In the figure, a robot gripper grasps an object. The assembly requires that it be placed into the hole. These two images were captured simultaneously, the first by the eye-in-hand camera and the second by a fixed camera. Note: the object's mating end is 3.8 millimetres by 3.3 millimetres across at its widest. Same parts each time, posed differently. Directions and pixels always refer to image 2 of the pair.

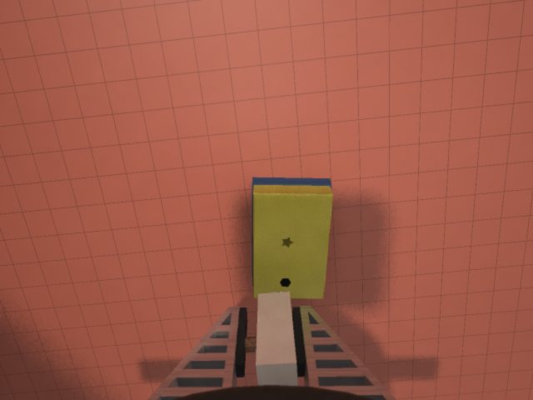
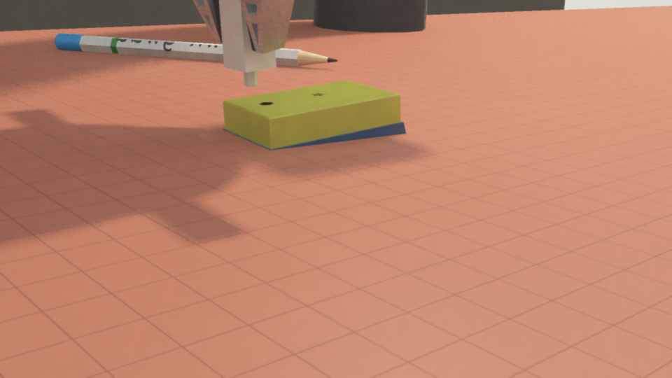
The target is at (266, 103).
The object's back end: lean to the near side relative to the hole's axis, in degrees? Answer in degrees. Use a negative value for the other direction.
0
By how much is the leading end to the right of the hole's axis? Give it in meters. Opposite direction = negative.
-0.0039
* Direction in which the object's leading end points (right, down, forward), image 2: [0.03, 0.94, 0.33]

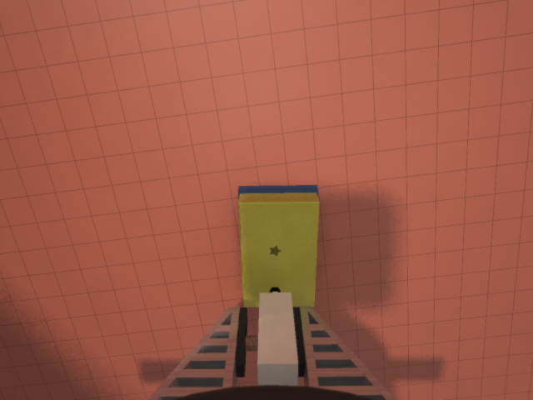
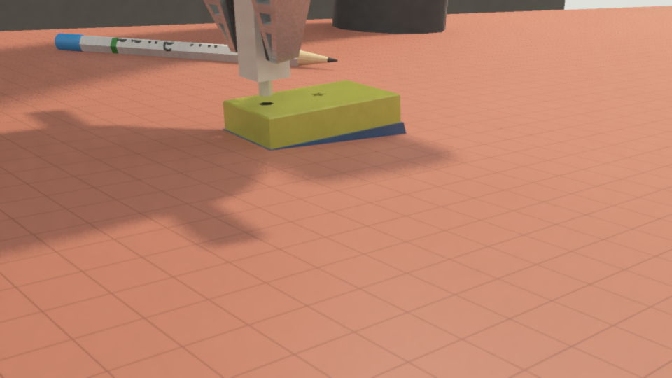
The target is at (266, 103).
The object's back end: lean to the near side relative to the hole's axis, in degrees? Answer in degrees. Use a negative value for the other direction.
0
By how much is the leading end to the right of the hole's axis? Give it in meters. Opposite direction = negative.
0.0000
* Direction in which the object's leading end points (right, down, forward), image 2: [0.03, 0.94, 0.33]

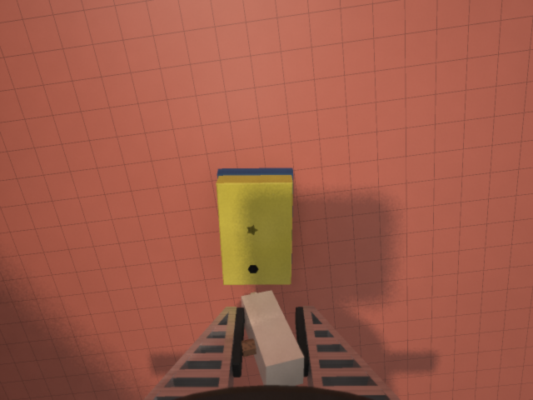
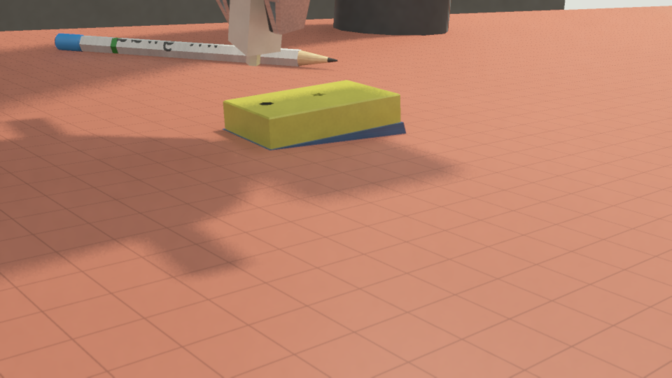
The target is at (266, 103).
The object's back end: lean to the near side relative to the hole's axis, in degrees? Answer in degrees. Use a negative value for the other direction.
+15
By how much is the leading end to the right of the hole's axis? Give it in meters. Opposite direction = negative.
-0.0030
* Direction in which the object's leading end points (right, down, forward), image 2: [-0.12, 0.83, 0.54]

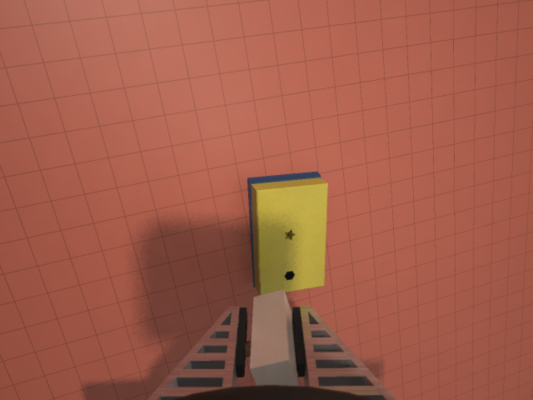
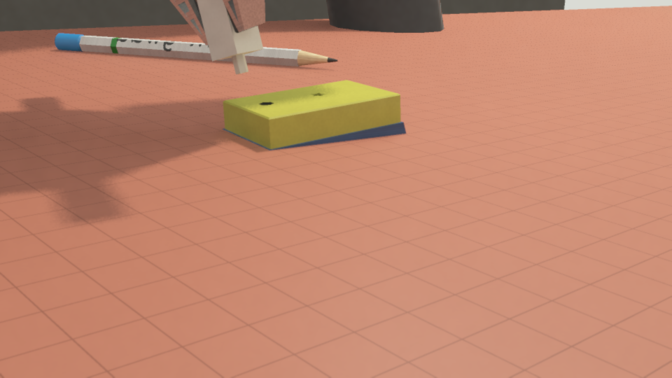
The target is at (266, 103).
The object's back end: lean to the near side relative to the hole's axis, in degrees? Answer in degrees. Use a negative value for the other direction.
-12
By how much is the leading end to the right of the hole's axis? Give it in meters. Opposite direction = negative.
-0.0062
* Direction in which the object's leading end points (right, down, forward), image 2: [0.23, 0.96, 0.14]

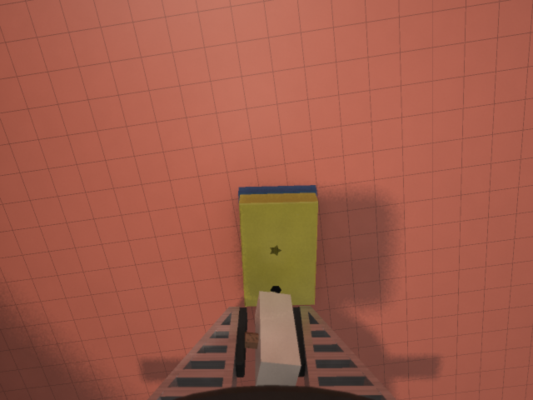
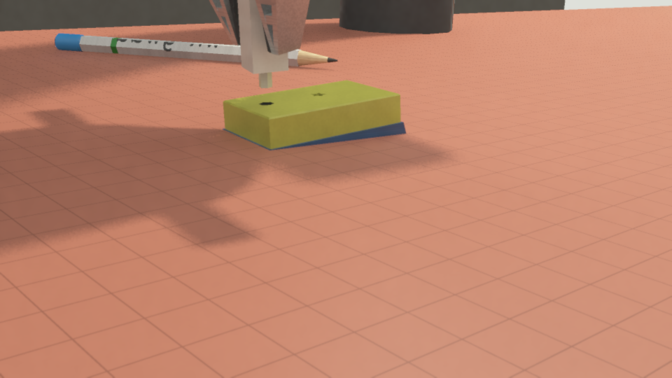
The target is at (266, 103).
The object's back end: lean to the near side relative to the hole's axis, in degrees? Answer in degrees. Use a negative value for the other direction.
+1
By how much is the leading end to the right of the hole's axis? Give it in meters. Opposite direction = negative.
+0.0001
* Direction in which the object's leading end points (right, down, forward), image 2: [0.02, 0.94, 0.35]

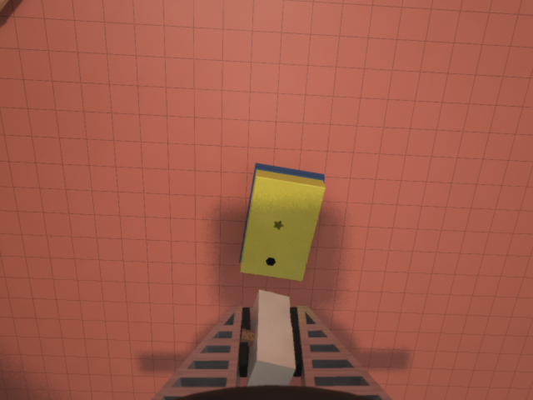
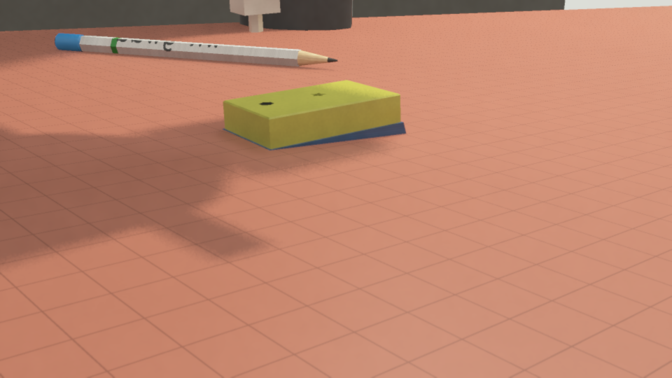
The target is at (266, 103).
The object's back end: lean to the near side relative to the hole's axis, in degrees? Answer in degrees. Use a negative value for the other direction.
0
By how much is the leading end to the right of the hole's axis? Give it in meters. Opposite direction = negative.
-0.0015
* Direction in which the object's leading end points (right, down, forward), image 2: [0.03, 0.94, 0.33]
